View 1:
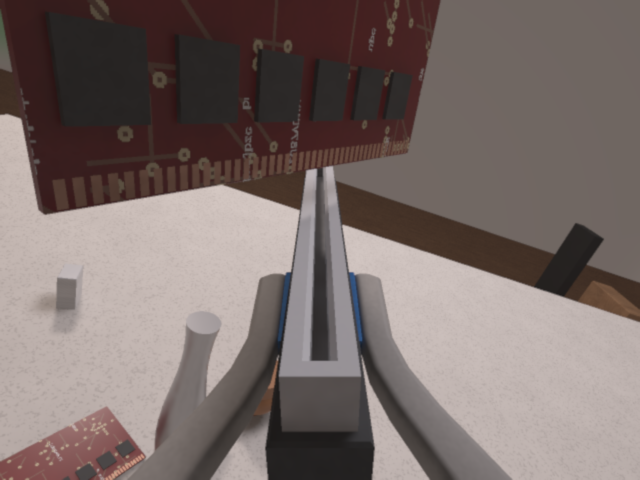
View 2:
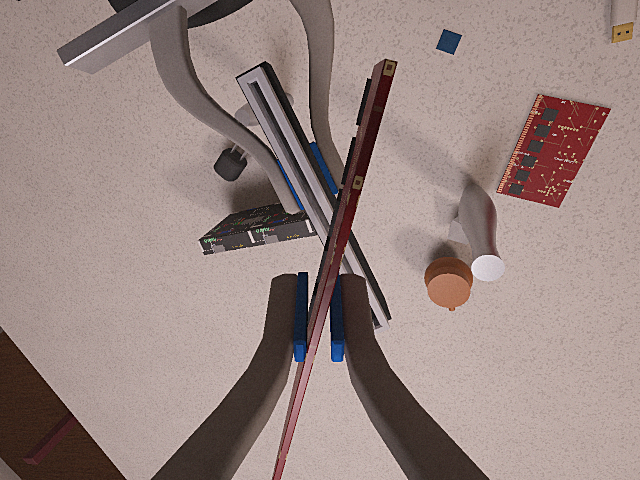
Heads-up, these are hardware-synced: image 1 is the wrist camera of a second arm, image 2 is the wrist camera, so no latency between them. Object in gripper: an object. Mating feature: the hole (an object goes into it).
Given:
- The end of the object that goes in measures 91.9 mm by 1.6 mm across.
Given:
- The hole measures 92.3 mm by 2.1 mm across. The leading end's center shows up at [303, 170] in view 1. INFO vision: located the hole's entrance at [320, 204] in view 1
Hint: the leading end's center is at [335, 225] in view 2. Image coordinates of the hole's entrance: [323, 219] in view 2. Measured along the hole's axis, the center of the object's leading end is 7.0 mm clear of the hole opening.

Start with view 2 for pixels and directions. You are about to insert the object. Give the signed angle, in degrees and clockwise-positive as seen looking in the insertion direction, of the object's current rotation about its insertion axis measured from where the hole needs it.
+39°

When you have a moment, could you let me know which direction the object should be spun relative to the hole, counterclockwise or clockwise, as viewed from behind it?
Counterclockwise
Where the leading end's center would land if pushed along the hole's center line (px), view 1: [303, 202]

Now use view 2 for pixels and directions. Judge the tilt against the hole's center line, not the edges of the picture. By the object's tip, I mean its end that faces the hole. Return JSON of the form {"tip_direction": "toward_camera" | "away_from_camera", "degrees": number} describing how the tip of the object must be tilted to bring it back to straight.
{"tip_direction": "away_from_camera", "degrees": 2}

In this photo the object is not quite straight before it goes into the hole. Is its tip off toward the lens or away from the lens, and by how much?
Toward the lens, 2°
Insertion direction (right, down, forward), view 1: [0.00, 0.91, 0.40]
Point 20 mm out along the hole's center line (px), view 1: [320, 103]
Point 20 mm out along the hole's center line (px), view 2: [323, 241]
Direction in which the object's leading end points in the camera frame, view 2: [0.11, -0.40, 0.91]

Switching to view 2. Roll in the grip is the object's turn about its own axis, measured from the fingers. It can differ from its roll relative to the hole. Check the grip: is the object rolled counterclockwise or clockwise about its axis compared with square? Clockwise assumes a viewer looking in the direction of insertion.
Clockwise
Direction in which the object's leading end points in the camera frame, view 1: [-0.12, 0.91, 0.40]
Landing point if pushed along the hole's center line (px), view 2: [334, 218]
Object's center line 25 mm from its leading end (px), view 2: [328, 262]

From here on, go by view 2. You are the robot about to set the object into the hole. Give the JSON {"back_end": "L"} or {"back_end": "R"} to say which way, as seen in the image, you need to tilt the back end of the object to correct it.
{"back_end": "R"}
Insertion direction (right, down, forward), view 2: [-0.01, -0.36, 0.93]

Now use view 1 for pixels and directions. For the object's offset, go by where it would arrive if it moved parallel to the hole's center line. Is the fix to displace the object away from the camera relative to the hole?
No

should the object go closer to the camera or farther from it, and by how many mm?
closer to the camera, 1.6 mm

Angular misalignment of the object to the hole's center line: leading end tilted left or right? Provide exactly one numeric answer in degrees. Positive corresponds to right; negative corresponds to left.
-7

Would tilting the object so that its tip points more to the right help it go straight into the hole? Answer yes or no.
yes
